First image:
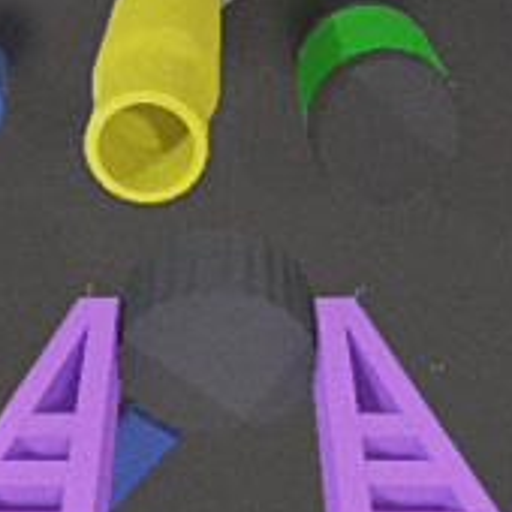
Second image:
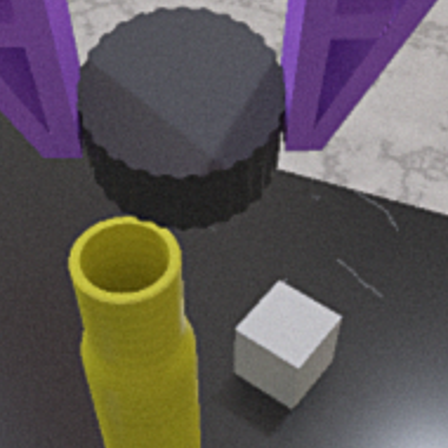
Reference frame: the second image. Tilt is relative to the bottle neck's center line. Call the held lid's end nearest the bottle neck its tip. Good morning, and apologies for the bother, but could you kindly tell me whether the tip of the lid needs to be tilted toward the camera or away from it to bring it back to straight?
Toward

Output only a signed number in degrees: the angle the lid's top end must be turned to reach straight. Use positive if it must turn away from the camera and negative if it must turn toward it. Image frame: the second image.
10.6

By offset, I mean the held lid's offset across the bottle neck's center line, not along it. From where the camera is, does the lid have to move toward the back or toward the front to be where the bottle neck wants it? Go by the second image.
back

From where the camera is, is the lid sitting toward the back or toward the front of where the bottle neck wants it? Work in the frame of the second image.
front

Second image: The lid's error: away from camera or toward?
Toward the camera.

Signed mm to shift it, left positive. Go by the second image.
10.7 mm

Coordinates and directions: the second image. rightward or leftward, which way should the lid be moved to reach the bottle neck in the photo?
leftward

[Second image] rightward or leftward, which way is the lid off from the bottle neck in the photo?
rightward
